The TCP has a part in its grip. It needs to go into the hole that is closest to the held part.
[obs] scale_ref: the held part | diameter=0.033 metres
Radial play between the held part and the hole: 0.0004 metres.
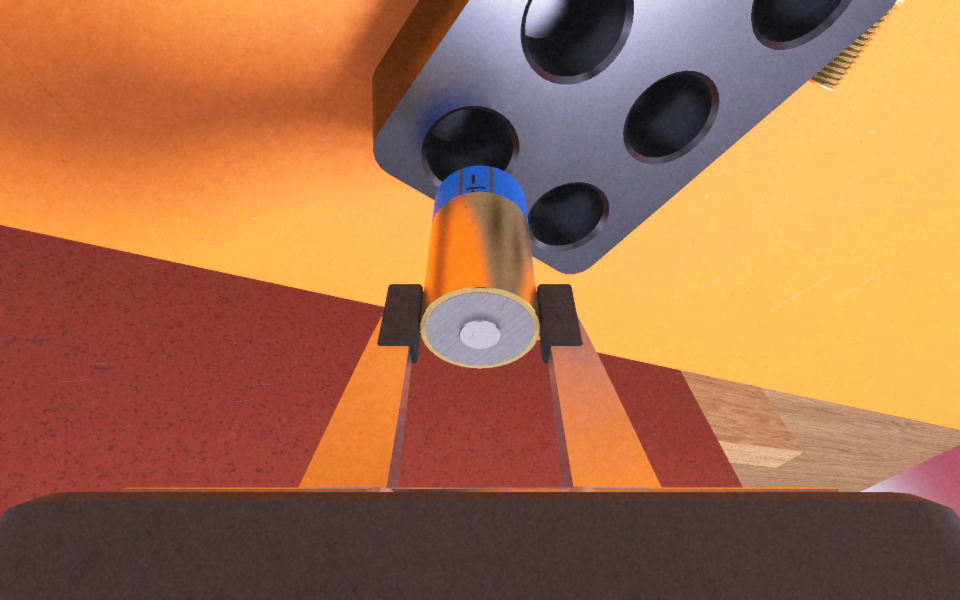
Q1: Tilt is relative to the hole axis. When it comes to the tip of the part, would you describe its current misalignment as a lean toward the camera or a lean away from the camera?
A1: Away
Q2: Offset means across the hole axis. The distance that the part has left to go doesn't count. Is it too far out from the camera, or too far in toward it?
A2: Too far out from the camera, 7.8 mm.
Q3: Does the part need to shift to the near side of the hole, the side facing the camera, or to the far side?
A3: near
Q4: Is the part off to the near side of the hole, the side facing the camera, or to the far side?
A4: far
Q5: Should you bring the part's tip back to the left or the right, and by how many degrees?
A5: The left, 8°
